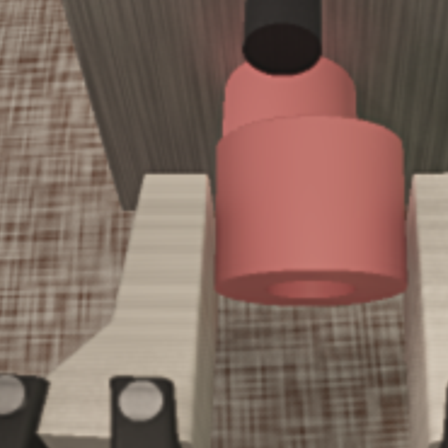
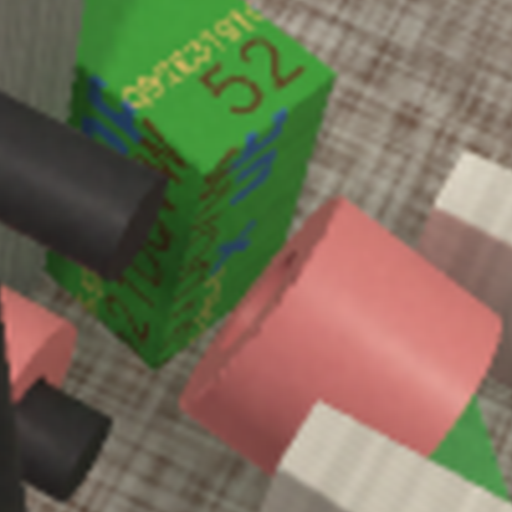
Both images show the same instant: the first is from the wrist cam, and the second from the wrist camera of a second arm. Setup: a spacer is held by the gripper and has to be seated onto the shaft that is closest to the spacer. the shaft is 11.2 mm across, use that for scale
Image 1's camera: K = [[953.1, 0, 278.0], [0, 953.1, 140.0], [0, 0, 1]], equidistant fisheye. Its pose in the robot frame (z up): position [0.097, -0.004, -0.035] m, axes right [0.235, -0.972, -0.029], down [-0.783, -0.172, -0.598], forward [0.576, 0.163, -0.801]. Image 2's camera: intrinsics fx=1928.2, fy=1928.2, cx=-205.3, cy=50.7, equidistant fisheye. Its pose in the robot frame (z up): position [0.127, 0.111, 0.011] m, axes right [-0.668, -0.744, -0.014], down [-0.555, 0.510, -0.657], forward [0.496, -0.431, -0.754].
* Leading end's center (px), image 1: x=309, y=148
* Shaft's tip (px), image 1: x=282, y=50
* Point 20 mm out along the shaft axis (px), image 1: x=280, y=167
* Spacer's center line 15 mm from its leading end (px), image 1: x=310, y=254
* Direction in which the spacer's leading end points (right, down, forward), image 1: [0.00, -0.94, 0.34]
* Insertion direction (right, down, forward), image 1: [0.02, -0.80, 0.60]
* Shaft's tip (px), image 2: x=138, y=229
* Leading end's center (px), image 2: x=258, y=300
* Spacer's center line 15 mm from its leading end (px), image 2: x=380, y=392
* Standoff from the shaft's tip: 12.2 mm
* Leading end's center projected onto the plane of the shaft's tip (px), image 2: x=149, y=242
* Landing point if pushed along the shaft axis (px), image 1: x=309, y=80

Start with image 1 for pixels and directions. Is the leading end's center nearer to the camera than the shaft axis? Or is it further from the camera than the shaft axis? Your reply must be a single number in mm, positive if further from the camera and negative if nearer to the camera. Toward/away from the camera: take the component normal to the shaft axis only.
6.4

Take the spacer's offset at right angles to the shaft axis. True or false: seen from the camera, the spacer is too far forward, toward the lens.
False

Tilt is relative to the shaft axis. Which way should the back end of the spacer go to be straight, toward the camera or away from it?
Toward the camera, by 17°.

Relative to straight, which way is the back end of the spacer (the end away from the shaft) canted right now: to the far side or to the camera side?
Far side
